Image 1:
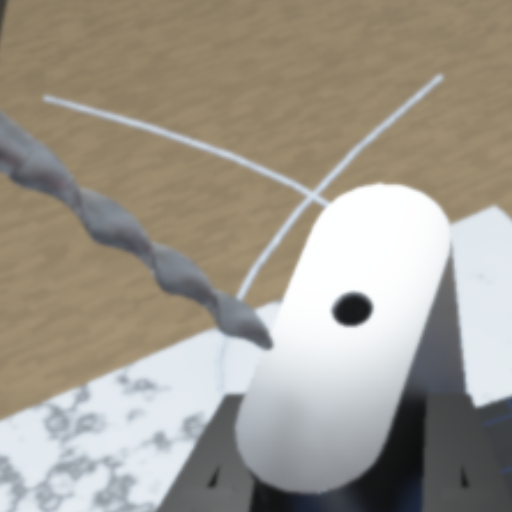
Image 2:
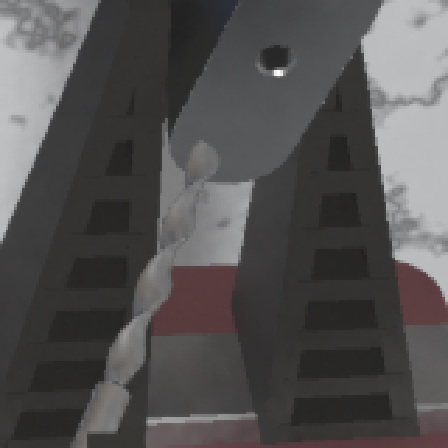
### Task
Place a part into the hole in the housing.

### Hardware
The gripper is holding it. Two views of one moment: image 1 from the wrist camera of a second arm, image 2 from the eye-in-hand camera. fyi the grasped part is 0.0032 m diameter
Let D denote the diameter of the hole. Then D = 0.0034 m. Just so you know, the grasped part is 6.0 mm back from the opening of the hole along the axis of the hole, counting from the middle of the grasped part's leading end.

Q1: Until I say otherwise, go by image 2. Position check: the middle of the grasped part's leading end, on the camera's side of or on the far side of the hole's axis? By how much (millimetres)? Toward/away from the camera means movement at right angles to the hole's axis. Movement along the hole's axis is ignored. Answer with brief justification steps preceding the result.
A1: Image 2: leading end at [208, 151], hole at [276, 60]
Image 1: leading end at [262, 339], hole at [352, 308]
Let g be the gap along the axis, d the offset away from image 2's camera, and s the offset to the right in image 2
s ≈ -7.9 mm
In image 2 it looks 7.5 mm out along the axis: 0.7 g + 0.72 d + 0.03 s = 7.5
In image 1 it looks -0.7 mm out along the axis: 0.54 g - 0.84 d - 0.02 s = -0.7
Solving: g = 6.0 mm, d = 4.9 mm
So: far side, 4.9 mm
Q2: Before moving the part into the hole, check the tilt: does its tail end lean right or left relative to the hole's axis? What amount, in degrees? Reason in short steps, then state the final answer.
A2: Leading end at [208, 151]
30 mm back along its center line: [111, 395]
If it were straight, that would be at [238, 404]
The difference has a component of 125.1 px left
At about 11.39 px/mm, that's 125.1 / 11.39 = 11.0 mm
Its tail end leans asin(11.0 / 30) = 22° that way, so its leading end points right
So: left, 22°
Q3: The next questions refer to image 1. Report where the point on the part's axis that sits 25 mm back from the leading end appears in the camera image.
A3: [61, 188]
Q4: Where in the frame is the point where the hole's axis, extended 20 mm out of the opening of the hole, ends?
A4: [318, 174]
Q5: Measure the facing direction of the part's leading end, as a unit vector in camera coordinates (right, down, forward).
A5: [0.40, 0.43, 0.81]
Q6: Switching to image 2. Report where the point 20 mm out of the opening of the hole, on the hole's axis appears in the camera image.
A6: [302, 214]
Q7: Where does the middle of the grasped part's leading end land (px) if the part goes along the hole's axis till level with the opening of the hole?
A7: [203, 107]
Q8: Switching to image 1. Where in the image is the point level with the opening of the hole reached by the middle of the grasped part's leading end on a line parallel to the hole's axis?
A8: [275, 373]
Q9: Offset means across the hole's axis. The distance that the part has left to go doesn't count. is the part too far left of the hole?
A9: yes
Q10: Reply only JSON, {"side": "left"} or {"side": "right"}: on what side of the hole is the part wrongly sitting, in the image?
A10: {"side": "left"}
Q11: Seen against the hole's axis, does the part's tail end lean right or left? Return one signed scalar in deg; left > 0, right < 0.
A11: +21
